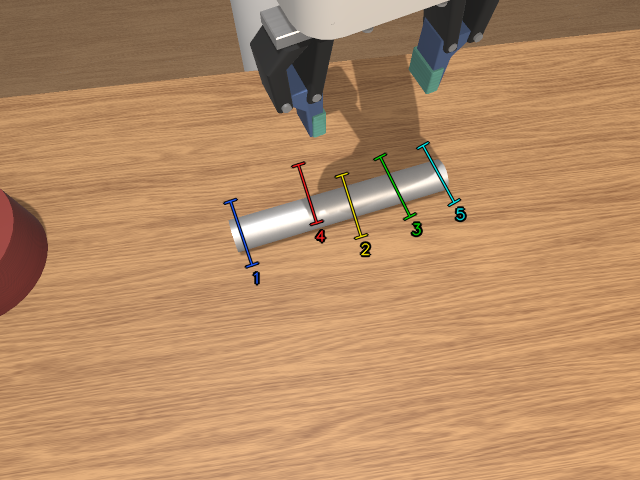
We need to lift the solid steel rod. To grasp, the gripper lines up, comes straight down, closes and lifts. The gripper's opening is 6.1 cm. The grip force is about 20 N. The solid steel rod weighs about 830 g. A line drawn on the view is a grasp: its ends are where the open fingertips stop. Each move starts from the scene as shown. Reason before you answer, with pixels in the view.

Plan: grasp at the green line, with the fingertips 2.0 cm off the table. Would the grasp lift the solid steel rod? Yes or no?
Open fingertips: [380, 156] and [409, 216]
Way in: clear.
The fingers overlap it by 0.7 cm from their tips.
They meet a corner or a slope.
That's too steep for friction to hold.
Answer: No

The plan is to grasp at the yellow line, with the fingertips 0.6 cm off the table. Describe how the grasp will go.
Open fingertips: [341, 175] and [361, 236]
Way in: clear.
The fingers overlap it by 2.1 cm from their tips.
Width at the pads: 2.8 cm
Once gripped, the pads press on it about 5° from head-on.
Weight: about 830 g
Center of mass: [340, 204], 1.0 cm horizontally from the middle of where it's gripped
The pads can hold that.
Answer: It's held firmly, and lifts cleanly.
